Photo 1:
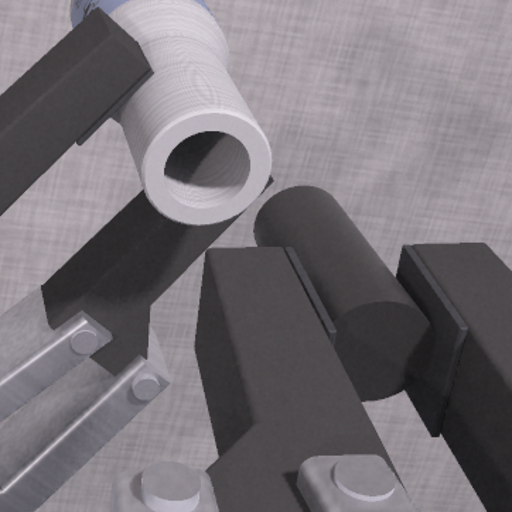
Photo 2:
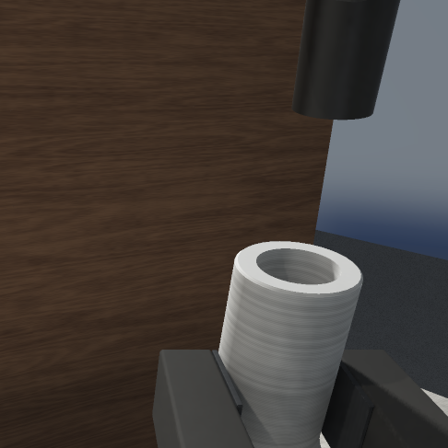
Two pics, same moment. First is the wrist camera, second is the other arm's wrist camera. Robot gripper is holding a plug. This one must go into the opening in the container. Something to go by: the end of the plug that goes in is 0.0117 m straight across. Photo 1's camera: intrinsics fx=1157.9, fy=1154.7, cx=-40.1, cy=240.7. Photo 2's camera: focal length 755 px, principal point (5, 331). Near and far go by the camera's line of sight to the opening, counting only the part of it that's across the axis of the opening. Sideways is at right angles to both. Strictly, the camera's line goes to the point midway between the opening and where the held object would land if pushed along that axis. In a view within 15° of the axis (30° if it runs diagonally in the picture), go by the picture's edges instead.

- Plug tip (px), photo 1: (297, 225)
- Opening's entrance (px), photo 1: (207, 170)
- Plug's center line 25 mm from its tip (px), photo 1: (363, 334)
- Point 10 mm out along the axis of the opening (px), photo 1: (222, 203)
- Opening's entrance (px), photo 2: (298, 265)
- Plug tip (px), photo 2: (331, 109)
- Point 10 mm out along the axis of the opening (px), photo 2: (312, 203)
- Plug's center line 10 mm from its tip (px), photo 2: (345, 36)
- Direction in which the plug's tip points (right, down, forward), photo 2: [0.03, 0.86, 0.50]
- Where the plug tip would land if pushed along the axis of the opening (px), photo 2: (301, 247)
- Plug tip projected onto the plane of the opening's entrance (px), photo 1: (255, 149)

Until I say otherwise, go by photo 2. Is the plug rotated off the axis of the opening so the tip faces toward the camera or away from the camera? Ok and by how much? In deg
Toward, 0.6°

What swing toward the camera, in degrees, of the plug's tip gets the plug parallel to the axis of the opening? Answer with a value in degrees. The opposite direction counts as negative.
-0.6

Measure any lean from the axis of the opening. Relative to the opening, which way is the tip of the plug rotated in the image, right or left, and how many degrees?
Right, 2.0 degrees

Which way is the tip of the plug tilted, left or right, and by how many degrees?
Right, 2.0 degrees

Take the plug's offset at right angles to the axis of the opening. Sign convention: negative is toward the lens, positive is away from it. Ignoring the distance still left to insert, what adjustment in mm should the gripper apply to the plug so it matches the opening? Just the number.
-7.2

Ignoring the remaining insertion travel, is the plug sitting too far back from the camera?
Yes.

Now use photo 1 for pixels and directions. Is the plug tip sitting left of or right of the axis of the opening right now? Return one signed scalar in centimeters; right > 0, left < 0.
0.71

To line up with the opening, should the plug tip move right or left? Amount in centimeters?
Left, 0.71 cm
